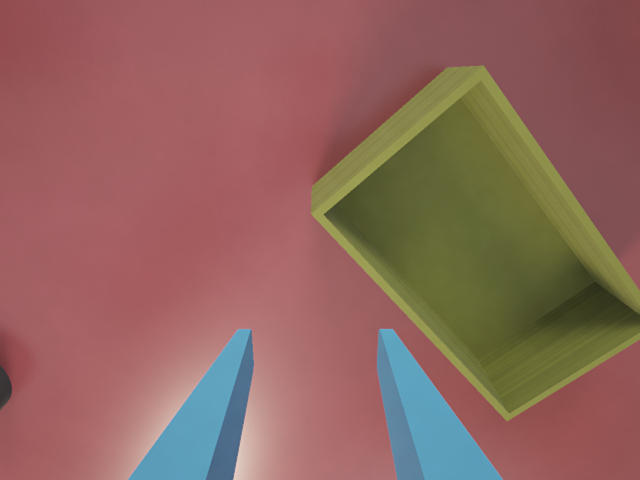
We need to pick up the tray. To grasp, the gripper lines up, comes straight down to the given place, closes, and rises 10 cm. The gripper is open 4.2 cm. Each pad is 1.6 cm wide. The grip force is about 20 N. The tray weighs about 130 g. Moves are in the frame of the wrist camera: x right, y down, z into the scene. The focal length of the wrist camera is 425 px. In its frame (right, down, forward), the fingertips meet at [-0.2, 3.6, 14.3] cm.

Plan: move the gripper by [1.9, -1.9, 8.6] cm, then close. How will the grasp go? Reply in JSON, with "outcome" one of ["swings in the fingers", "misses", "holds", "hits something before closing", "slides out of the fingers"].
{"outcome": "hits something before closing"}

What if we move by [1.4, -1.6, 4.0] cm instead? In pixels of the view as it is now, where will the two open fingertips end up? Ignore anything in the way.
[299, 287] and [396, 287]

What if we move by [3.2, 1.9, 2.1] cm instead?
[345, 382] and [453, 382]

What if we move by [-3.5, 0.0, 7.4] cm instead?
[206, 309] and [289, 309]

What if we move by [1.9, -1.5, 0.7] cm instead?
[308, 298] and [427, 298]

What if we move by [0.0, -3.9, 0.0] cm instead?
[252, 232] and [377, 232]

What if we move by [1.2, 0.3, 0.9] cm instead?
[289, 348] and [407, 347]

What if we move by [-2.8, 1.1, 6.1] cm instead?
[215, 337] and [302, 337]
